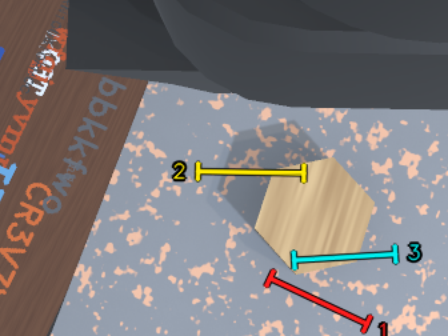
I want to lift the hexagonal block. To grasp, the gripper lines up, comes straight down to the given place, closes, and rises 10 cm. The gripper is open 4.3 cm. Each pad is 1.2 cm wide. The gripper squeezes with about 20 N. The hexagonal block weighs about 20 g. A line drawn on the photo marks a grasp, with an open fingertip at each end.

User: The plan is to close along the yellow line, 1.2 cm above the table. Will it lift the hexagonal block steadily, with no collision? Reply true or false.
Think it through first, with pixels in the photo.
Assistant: Open fingertips: [198, 171] and [303, 173]
Way in: a finger hits the hexagonal block at [306, 185].
Answer: false
